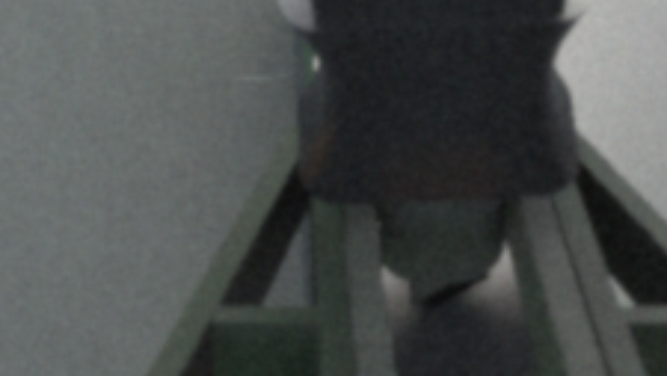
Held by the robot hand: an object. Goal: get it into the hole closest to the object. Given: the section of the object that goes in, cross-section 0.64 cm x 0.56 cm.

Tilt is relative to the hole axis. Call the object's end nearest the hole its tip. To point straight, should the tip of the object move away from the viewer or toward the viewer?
toward
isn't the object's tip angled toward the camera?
no
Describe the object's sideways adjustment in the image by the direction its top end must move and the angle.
Right, 4°
